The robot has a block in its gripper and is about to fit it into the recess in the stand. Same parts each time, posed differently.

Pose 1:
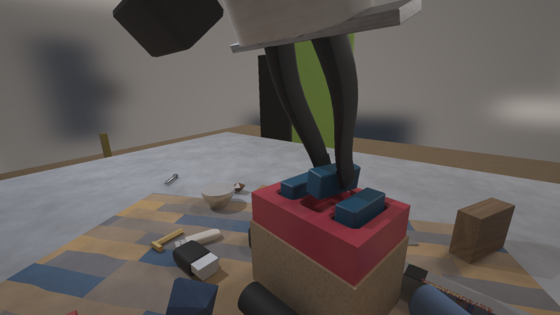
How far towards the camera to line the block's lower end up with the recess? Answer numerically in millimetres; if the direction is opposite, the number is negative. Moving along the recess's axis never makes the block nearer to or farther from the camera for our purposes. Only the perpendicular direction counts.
2.7
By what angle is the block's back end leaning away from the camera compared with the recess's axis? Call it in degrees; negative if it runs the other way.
-3.7
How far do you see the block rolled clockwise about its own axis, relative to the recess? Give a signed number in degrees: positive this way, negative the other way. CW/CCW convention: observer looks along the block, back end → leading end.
9.4
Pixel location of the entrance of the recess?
(329, 197)

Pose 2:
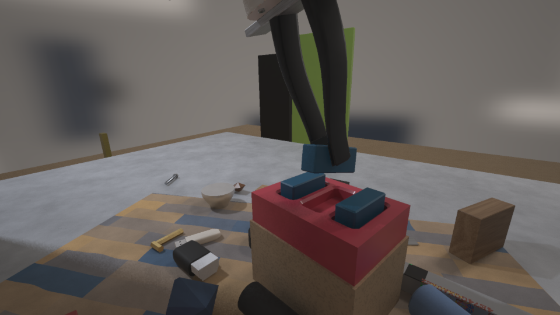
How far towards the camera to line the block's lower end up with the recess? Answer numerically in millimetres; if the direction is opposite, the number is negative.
-3.7
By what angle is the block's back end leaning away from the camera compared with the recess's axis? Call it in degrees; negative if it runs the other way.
13.4
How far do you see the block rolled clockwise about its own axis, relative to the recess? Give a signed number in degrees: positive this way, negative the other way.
10.4
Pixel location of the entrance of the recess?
(329, 197)

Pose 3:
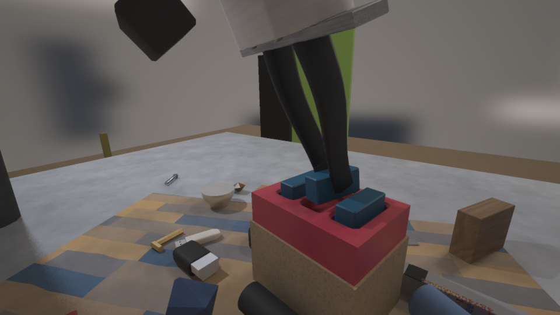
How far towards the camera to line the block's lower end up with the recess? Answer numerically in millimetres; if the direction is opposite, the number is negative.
-2.1
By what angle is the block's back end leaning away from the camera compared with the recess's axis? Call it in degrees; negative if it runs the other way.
2.8
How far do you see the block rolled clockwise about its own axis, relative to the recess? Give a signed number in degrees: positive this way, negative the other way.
13.4
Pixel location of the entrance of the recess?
(329, 197)

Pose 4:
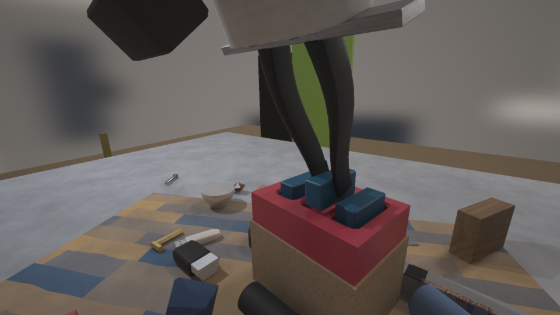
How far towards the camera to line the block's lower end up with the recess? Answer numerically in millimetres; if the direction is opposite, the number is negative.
-8.7
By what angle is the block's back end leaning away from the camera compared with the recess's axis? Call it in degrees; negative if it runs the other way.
0.7
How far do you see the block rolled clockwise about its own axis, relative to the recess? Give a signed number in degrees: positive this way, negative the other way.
1.0
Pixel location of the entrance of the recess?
(329, 197)

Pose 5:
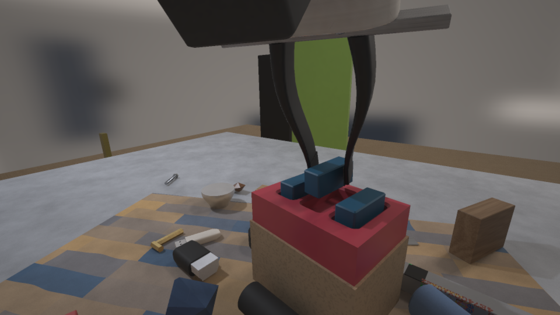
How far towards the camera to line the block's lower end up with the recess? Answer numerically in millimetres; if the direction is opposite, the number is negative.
7.0
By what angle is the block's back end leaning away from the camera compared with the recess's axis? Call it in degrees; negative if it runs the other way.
-3.3
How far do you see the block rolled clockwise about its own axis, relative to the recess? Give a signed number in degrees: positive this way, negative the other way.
3.6
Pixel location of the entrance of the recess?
(329, 197)
